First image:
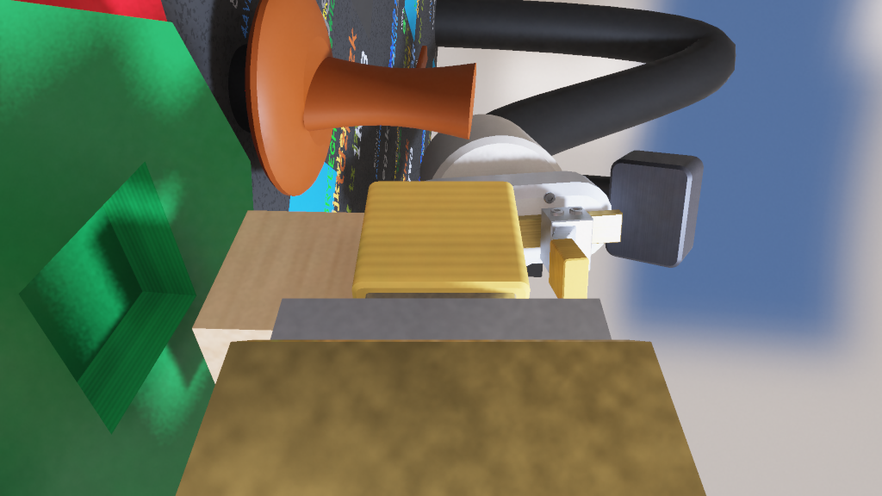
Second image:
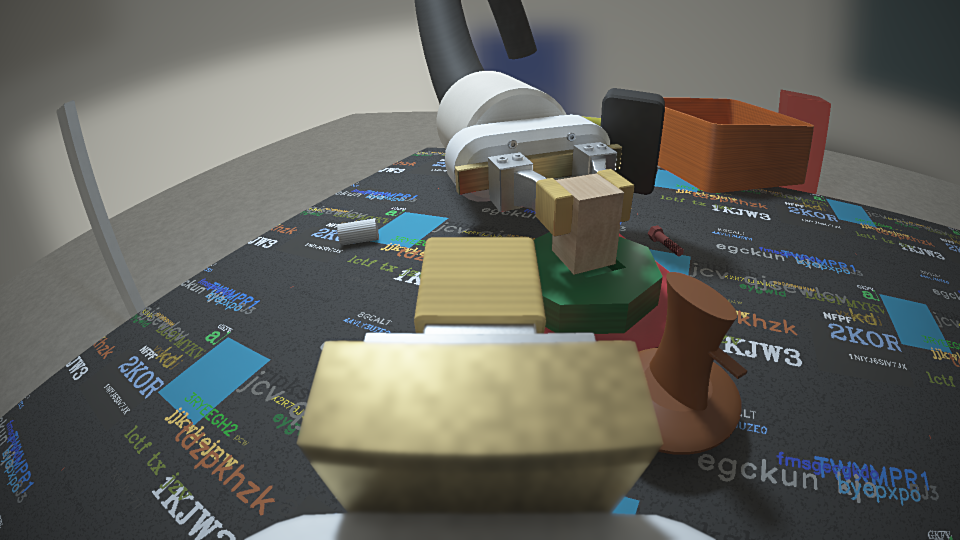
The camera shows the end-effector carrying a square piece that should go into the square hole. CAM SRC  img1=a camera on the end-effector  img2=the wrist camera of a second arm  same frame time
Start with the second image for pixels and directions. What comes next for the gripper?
Swing the square piece's back end 2 degrees to the left and 4 degrees further from the camera, pivoting on its tip. Move the square piece 6.0 mm to the right and 12.0 mm further from the camera. Then guide it straight in.
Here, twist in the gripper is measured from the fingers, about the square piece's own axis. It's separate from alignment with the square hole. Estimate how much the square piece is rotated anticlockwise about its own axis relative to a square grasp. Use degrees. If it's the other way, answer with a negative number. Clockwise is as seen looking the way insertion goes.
0
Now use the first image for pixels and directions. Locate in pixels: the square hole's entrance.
(128, 295)
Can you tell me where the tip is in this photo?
(242, 320)
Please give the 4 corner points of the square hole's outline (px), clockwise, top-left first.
(145, 161), (196, 295), (111, 434), (18, 294)
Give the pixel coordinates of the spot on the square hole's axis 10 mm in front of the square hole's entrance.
(206, 301)
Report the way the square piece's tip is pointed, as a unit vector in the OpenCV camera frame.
[-1.00, -0.02, 0.02]
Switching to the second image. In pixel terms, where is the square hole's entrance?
(594, 261)
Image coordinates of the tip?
(583, 256)
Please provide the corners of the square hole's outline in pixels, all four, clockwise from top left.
(564, 256), (602, 247), (626, 267), (586, 277)
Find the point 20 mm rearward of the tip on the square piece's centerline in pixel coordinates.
(586, 220)
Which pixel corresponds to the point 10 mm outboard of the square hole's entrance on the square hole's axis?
(595, 244)
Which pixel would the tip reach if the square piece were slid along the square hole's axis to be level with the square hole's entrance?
(582, 273)
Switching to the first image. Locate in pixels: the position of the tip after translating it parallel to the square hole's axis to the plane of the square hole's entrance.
(181, 315)
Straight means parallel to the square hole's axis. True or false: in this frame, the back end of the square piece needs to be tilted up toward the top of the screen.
False
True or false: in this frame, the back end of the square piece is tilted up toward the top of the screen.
True
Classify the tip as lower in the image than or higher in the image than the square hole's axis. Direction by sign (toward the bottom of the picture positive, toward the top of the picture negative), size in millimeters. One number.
+2.2
